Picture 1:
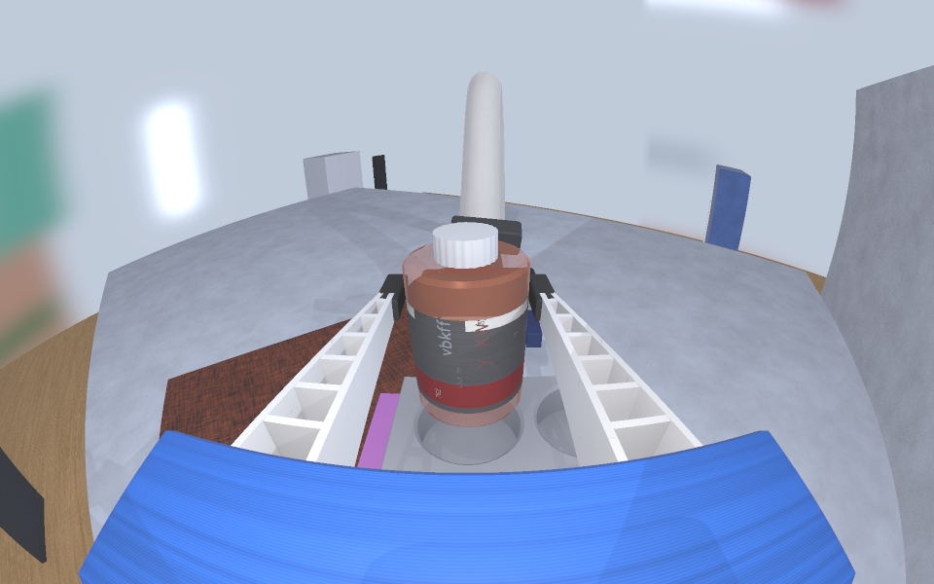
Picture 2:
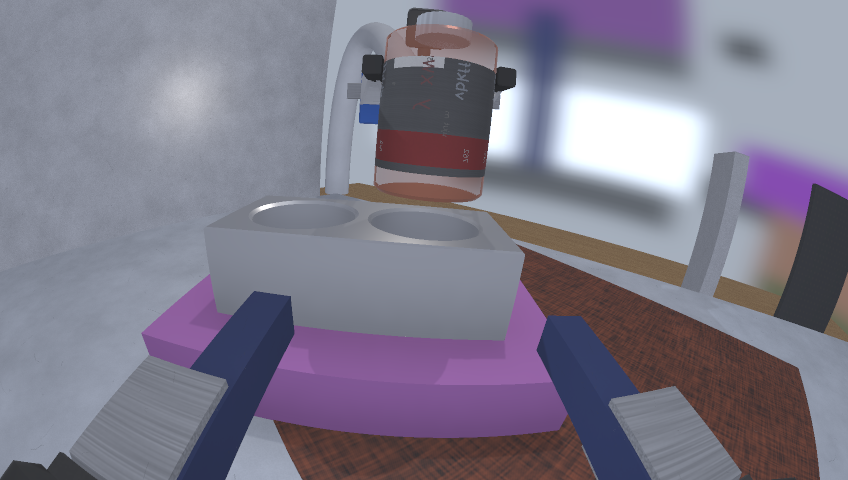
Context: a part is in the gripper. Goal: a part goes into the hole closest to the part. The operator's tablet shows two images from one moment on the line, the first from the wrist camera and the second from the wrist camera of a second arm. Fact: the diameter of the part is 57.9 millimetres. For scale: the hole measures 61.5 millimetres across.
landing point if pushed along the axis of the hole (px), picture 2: (424, 224)

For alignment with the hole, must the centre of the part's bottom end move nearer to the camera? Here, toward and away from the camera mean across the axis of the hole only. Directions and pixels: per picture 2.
no

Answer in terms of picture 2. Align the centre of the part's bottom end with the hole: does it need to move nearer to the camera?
no
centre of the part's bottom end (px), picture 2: (427, 190)
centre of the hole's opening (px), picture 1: (468, 420)

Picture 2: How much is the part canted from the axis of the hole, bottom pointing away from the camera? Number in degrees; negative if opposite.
0
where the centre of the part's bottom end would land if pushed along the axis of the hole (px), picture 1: (470, 413)
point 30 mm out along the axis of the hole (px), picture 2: (431, 168)
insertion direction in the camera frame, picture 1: [0.03, 0.89, 0.45]
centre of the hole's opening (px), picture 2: (425, 221)
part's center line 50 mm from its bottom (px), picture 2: (437, 97)
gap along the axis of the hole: 18.5 mm
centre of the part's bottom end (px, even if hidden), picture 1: (470, 391)
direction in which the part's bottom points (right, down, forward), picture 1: [0.03, 0.89, 0.45]

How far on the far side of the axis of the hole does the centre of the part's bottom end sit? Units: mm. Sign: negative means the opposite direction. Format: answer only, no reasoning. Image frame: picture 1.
5.6

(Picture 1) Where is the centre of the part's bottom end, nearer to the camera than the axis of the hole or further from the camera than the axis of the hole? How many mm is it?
further, 5.6 mm
